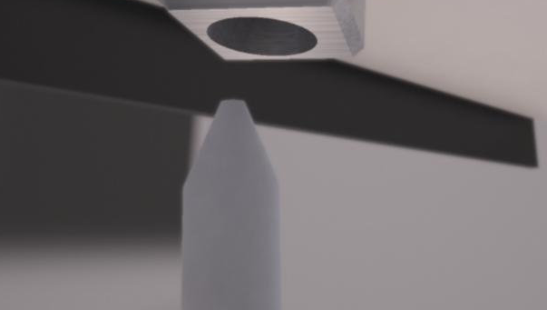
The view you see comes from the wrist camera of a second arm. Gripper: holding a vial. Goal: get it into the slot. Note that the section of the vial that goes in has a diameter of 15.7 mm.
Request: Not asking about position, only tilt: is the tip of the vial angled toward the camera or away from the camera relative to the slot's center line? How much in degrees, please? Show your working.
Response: If it were straight, the vial would be seen about 77° from end-on
It's seen about 80° from end-on
Its back end leans 80 - 77 = 3° away from the camera, so its tip points toward the camera
=> Toward, 3°
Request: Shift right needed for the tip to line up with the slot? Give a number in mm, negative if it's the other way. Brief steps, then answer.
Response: Tip at [232, 101], slot at [263, 38]
Gap along the axis ≈ 11.4 mm
Pushed straight in, it lands at [238, 39]
Its miss has a component of 24.3 px left
Scale that way ≈ 5.79 px/mm
Offset = 24.3 / 5.79 = 4.2 mm
=> 4.2
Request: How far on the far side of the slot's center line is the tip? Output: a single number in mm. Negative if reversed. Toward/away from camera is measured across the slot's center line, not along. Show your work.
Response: Tip at [232, 101], slot at [263, 38]
Gap along the axis ≈ 11.4 mm
Pushed straight in, it lands at [238, 39]
Its miss has a component of 3.7 px away from the camera
Scale that way ≈ 1.93 px/mm
Offset = 3.7 / 1.93 = 1.9 mm
=> 1.9
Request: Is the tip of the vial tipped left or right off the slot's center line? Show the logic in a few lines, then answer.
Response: Tip at [232, 101]
30 mm back along its center line: [232, 284]
If it were straight, that would be at [215, 287]
The difference has a component of 17.0 px right
At about 6.46 px/mm, that's 17.0 / 6.46 = 2.6 mm
Its back end leans asin(2.6 / 30) = 5° that way, so its tip points left
=> Left
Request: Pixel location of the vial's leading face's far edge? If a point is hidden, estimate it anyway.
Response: [232, 103]
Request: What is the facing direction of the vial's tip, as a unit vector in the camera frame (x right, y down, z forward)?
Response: [-0.05, -0.98, 0.18]
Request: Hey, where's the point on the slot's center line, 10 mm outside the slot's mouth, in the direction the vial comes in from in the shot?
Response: [258, 93]
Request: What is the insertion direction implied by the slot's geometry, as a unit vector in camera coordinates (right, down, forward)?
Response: [0.03, -0.97, 0.26]
